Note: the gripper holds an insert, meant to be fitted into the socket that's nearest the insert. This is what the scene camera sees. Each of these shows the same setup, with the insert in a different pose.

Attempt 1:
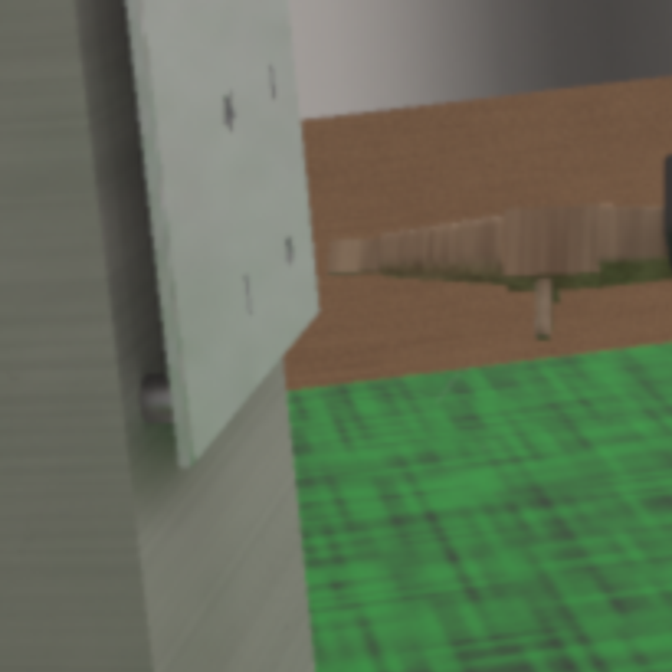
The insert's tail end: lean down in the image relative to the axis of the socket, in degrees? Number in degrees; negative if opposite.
0
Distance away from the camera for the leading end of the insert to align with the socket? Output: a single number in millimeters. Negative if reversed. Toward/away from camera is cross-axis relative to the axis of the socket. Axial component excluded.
1
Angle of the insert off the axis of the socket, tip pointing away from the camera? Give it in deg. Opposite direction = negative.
0
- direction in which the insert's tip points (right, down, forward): [-0.97, 0.05, 0.25]
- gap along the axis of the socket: 9 mm

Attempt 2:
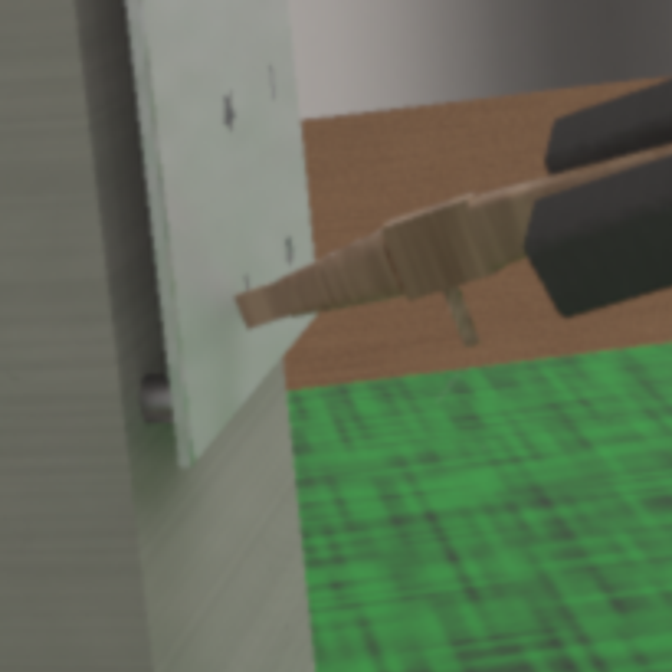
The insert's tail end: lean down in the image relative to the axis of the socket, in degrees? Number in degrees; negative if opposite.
-14
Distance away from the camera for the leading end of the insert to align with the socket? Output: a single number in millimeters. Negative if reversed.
6
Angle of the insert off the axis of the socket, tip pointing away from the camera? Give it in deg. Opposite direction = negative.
13
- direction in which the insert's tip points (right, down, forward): [-0.85, 0.29, 0.44]
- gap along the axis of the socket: 1 mm

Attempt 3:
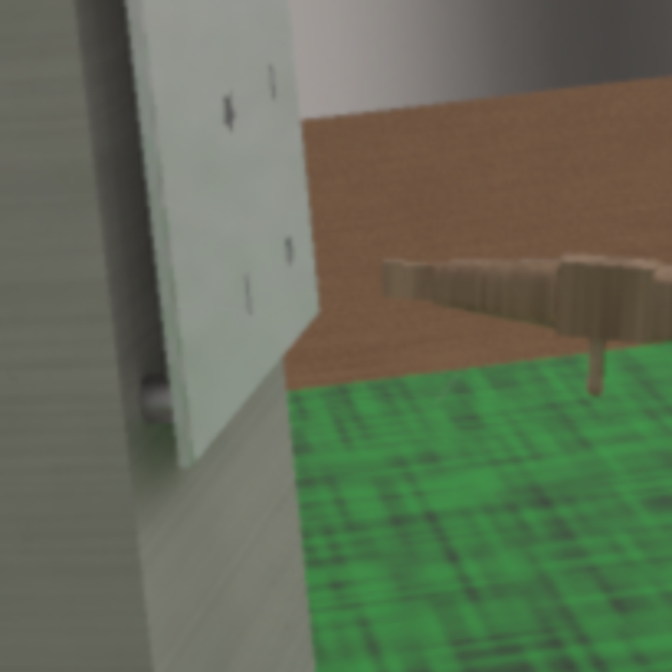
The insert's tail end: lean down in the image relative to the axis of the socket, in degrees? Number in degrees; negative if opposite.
7
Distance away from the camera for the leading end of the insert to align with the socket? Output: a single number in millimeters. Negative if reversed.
0
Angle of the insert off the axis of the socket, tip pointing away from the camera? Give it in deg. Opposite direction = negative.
2
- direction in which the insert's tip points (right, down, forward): [-0.95, -0.08, 0.29]
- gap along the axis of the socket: 15 mm

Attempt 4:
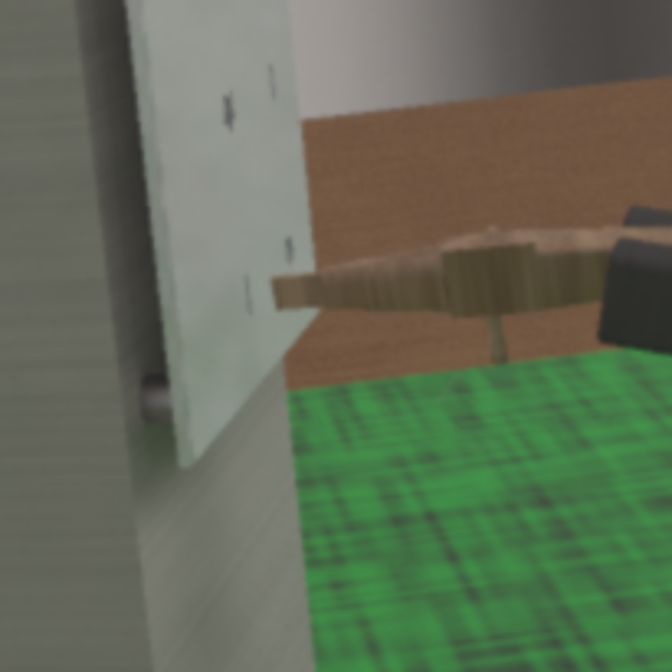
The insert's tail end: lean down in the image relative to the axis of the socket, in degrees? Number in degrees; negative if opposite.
-3
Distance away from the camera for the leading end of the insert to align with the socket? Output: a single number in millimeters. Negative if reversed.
0
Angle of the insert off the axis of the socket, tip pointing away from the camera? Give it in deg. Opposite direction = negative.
-1
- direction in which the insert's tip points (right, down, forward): [-0.97, 0.09, 0.23]
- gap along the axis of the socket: 3 mm
